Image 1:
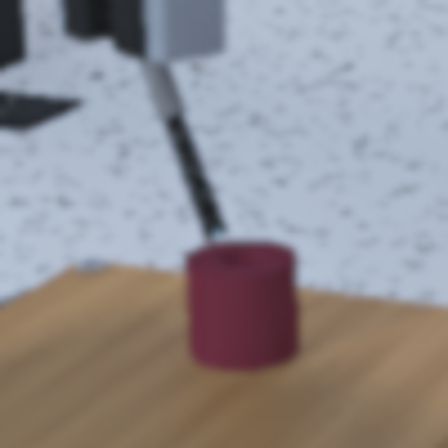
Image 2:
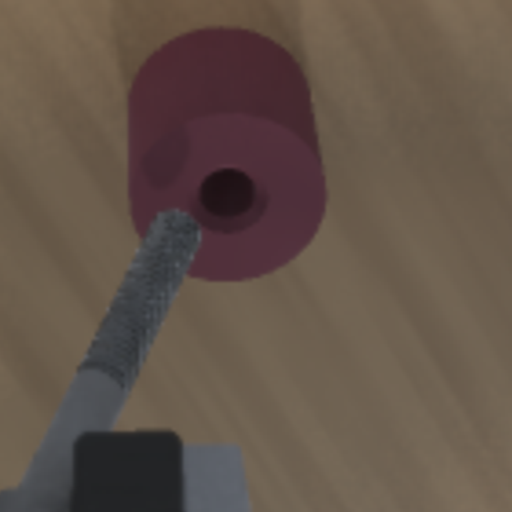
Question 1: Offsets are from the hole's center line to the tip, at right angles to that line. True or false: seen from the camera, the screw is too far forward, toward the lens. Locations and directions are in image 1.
False
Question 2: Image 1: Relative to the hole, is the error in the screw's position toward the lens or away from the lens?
Away from the lens
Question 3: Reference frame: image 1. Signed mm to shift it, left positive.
-3 mm
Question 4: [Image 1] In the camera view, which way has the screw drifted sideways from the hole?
To the left
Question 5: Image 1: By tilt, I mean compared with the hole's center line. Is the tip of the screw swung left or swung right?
It's swung right.
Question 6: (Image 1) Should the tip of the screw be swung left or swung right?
It should be swung left.
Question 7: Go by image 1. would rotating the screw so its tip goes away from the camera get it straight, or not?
yes
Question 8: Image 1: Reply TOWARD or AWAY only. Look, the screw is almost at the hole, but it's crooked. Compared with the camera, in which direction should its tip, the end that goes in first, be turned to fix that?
AWAY
